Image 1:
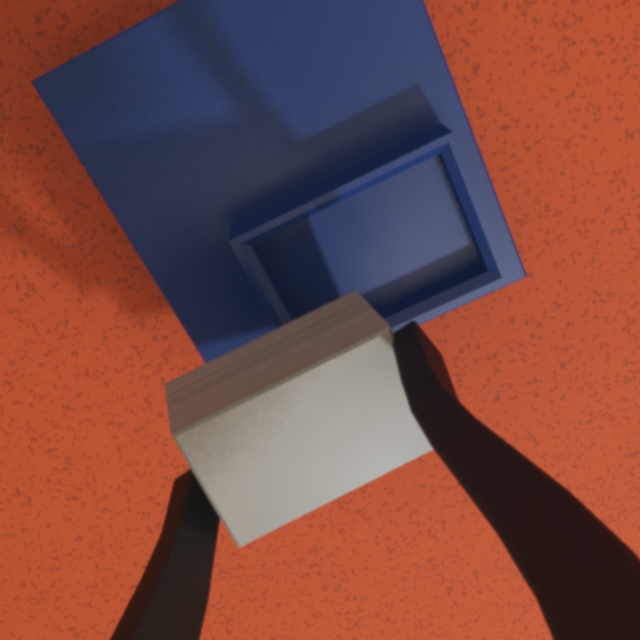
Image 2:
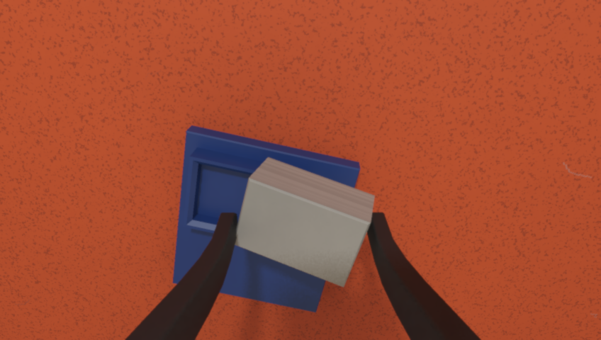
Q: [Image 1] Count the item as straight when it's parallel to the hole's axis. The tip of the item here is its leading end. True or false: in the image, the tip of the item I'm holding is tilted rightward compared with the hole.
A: False
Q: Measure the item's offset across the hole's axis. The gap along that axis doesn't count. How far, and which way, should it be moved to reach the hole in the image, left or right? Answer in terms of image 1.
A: 24.7 mm right
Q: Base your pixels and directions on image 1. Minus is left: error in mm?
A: -24.7 mm
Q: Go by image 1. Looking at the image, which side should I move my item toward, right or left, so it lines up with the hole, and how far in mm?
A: Right, 24.7 mm
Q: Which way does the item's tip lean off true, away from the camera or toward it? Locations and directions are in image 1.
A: Away
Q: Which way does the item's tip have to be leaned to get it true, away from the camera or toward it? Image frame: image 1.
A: Toward
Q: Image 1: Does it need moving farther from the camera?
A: No.
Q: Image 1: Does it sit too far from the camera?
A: Yes.
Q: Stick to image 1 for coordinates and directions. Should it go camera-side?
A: Yes.
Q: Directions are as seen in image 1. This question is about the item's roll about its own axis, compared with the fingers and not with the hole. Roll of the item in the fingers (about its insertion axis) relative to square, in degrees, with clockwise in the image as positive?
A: 16.0°
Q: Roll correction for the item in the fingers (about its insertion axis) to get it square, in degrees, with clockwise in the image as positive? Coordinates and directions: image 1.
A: -16.0°
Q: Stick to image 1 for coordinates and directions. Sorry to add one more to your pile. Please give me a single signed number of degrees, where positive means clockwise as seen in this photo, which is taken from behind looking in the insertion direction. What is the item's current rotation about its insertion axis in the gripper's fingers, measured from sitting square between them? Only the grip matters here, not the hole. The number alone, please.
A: 16.0
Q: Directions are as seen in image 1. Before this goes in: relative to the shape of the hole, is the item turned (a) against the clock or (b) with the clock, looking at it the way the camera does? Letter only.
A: b
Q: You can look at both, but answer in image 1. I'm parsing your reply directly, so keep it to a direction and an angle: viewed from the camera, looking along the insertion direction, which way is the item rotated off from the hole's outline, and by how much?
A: clockwise 3.3°
